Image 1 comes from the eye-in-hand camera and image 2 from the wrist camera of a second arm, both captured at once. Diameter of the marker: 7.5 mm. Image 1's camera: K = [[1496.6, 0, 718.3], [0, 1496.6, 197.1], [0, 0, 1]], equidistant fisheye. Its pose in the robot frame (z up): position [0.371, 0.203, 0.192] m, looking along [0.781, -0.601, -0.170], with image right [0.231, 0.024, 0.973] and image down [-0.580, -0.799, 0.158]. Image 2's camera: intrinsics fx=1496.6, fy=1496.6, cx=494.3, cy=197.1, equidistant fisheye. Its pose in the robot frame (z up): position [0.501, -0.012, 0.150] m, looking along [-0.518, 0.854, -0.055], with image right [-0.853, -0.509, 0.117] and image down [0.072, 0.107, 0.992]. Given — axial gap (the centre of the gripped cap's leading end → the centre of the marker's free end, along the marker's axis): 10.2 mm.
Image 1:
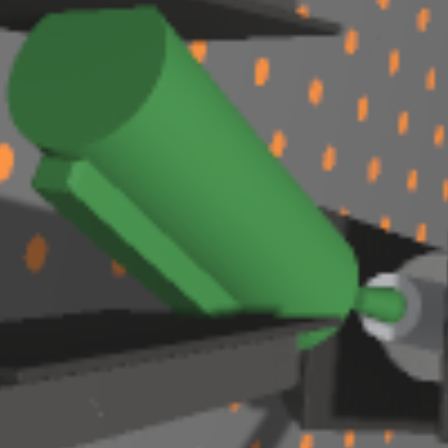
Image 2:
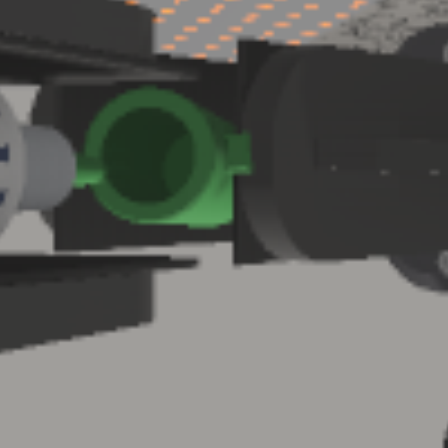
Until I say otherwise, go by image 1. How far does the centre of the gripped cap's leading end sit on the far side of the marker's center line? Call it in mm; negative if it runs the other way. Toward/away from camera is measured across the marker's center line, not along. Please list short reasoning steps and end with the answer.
Image 1: leading end at (293, 287), marker at (355, 298)
Image 2: leading end at (148, 155), marker at (92, 170)
Let g be the gap along the axis, d the offset away from image 1's camera, and s the offset downward in image 1
s ≈ 0.3 mm
In image 1 it looks 5.5 mm out along the axis: 0.41 g + 0.91 d = 5.5
In image 2 it looks 5.1 mm out along the axis: 0.49 g - 0.17 d + 0.85 s = 5.1
Solving: g = 10.4 mm, d = 1.4 mm
Final answer: +1.4
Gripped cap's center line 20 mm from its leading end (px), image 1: (199, 189)
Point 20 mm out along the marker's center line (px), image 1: (258, 275)
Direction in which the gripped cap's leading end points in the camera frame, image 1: [0.12, 0.43, 0.89]
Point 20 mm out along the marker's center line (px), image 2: (192, 173)
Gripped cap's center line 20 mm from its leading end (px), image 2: (183, 165)
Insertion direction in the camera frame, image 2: [-0.24, 0.00, -0.97]
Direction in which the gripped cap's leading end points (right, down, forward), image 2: [0.04, -0.02, -1.00]
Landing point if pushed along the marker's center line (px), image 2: (94, 152)
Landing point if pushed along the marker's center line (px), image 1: (340, 298)
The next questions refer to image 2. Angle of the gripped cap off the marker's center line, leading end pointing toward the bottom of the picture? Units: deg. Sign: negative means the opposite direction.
-2
